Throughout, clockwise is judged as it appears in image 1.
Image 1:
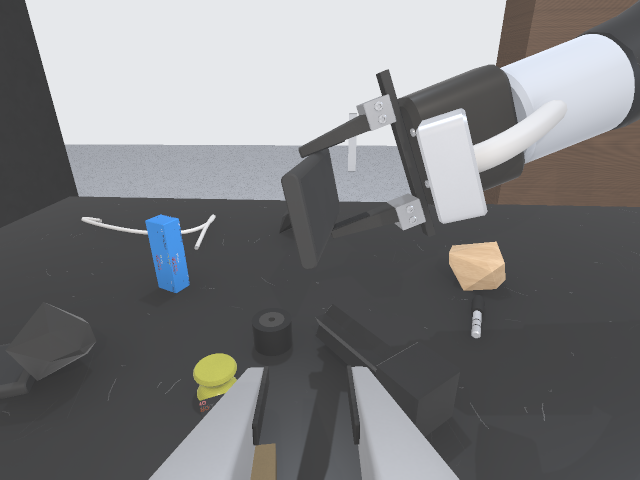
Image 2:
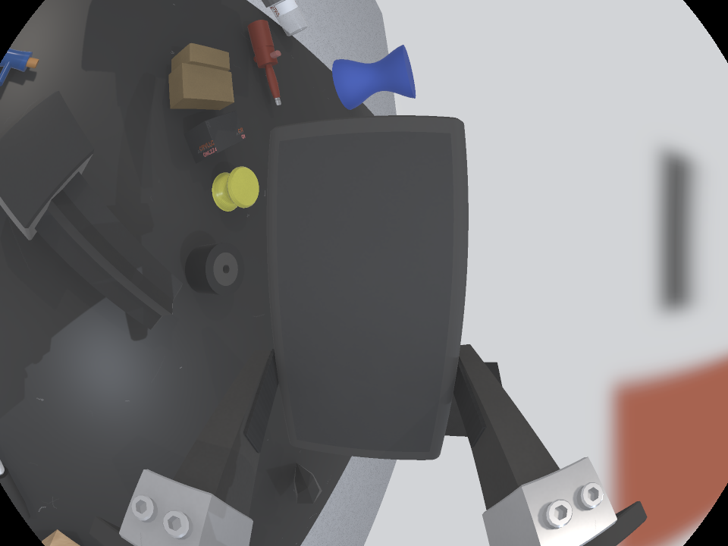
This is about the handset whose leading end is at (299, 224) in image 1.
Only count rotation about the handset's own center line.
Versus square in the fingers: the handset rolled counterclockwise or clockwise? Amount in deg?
clockwise, 8 degrees
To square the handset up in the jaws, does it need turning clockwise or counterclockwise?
counterclockwise
